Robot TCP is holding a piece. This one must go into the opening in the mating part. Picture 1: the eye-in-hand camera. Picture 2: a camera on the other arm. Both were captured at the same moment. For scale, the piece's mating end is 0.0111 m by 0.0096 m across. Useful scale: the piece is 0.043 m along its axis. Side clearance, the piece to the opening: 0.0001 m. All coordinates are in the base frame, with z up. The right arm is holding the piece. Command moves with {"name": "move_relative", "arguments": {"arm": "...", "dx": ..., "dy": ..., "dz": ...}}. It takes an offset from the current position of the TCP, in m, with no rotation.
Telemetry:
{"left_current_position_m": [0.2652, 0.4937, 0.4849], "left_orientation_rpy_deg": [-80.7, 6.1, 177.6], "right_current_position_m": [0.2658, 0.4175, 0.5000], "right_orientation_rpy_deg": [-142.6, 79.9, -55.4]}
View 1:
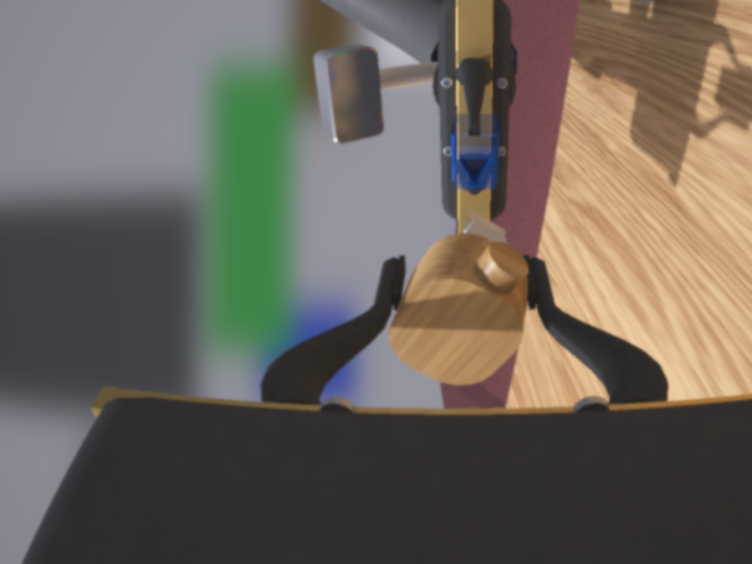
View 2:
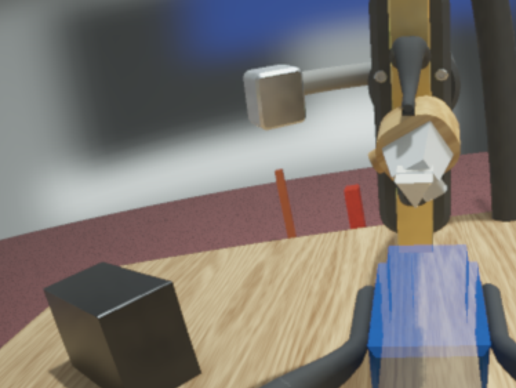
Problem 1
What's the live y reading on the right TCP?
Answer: 0.4175 m

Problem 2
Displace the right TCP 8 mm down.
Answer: {"name": "move_relative", "arguments": {"arm": "right", "dx": 0.0000, "dy": 0.0000, "dz": -0.0080}}
